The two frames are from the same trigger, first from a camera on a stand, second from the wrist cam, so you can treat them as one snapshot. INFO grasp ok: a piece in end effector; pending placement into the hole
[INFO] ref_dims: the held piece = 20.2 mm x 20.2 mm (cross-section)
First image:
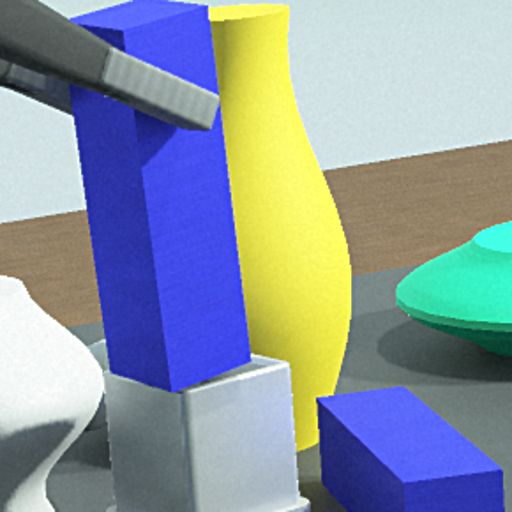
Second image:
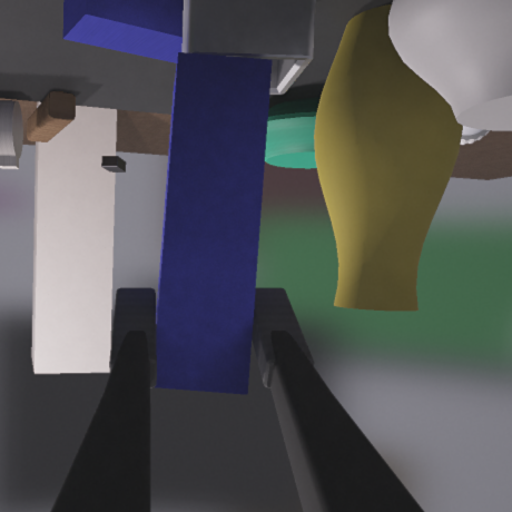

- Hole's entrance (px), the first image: x=195, y=367
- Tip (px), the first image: x=180, y=367
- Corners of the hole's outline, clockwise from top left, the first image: x=117, y=370, x=204, y=347, x=274, y=363, x=185, y=387
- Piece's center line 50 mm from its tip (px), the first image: x=148, y=123
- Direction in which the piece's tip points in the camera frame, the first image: [0.14, 0.92, 0.36]
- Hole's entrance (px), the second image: x=240, y=76
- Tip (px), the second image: x=219, y=75
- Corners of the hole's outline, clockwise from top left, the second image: x=198, y=58, x=299, y=61, x=276, y=91, x=191, y=89
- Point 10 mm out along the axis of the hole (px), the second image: x=239, y=117
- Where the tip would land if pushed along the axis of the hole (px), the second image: x=219, y=63
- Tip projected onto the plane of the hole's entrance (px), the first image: x=181, y=380
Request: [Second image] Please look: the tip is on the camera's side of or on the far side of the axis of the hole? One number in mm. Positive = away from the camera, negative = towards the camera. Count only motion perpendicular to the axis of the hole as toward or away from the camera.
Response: -9.3
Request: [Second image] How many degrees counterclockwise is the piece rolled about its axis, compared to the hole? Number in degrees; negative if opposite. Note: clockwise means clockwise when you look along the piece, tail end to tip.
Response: 0
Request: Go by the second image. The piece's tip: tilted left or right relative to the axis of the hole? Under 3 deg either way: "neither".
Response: neither
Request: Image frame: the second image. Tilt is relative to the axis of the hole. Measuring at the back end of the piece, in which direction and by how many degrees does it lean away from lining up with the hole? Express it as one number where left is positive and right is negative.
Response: +2°
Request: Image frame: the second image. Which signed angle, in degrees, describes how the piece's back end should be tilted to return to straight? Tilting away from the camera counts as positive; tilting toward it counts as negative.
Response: +6°
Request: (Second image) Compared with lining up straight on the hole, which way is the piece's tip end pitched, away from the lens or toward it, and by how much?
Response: Away from the lens, 6°
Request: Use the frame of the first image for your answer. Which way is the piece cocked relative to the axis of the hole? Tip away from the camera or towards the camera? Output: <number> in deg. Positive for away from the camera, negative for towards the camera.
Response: 5
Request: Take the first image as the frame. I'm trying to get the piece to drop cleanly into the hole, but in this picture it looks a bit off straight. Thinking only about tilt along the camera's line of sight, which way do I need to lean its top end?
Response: Away from the camera
